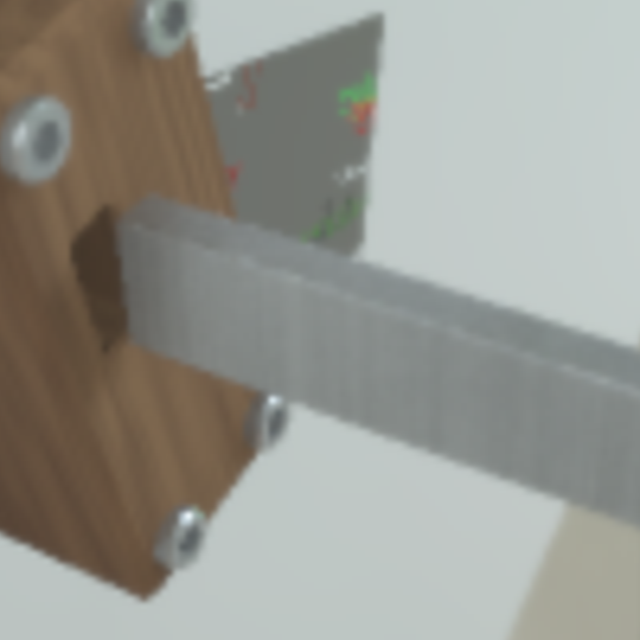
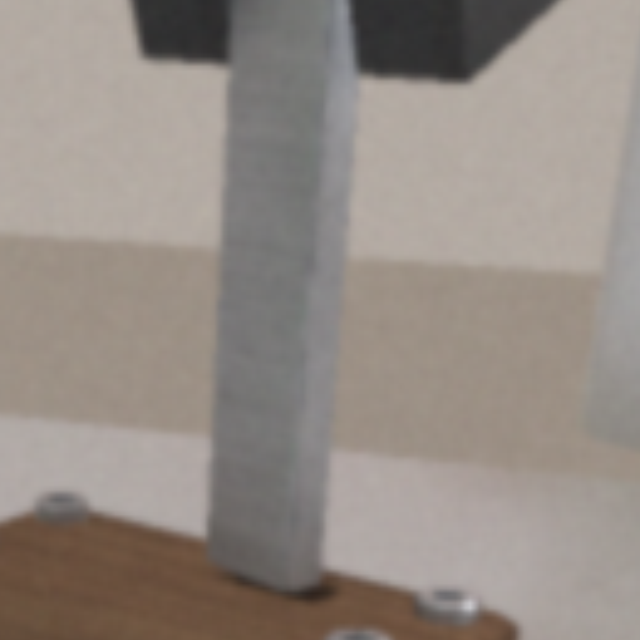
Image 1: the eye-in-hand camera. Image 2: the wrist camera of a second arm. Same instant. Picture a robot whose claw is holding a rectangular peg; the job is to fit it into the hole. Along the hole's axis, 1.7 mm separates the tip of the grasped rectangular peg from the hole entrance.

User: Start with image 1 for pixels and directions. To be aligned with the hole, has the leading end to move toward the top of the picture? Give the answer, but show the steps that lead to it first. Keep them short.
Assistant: Leading end at (141, 270), hole at (109, 283)
Gap along the axis ≈ 1.7 mm
Pushed straight in, it lands at (126, 265)
Its miss has a component of 22.2 px toward the top of the picture
Scale that way ≈ 11.83 px/mm
Offset = 22.2 / 11.83 = 1.9 mm
So: No

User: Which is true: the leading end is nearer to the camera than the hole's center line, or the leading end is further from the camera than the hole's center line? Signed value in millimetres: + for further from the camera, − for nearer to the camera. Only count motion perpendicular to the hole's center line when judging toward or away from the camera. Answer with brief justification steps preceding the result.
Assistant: Image 1: leading end at (141, 270), hole at (109, 283)
Image 2: leading end at (262, 571), hole at (275, 582)
Let g be the gap along the axis, d the offset away from image 1's camera, and s the offset downward in image 1
s ≈ -1.9 mm
In image 1 it looks 2.3 mm out along the axis: 0.82 g + 0.57 d + 0.01 s = 2.3
In image 2 it looks -1.4 mm across the axis (right is positive): -1.0 d - 0.05 s = -1.4
Solving: g = 1.8 mm, d = 1.5 mm
So: 1.5

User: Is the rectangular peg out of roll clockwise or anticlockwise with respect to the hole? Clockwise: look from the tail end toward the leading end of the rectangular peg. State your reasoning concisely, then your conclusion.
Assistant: Across its leading end, its midline runs from (134, 205) to (149, 332)
Matched to the hole, that would run from (124, 214) to (158, 322)
So it's rolled about 13° clockwise
So: Clockwise

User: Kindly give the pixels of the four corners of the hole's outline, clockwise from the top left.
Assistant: (109, 205), (144, 315), (110, 356), (70, 247)

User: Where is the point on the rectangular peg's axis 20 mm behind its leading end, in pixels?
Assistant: (339, 338)

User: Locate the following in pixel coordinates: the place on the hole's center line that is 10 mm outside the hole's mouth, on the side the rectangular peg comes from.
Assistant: (203, 315)

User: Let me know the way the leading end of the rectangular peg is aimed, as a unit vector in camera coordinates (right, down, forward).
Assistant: [-0.92, -0.31, 0.24]

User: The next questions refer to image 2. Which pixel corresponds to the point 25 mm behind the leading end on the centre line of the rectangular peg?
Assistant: (277, 323)

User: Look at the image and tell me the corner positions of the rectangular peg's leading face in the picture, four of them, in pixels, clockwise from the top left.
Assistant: (203, 560), (239, 551), (323, 583), (286, 592)

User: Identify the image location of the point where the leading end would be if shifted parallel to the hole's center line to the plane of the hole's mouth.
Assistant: (261, 587)

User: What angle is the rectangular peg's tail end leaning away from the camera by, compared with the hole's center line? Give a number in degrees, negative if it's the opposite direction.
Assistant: 0
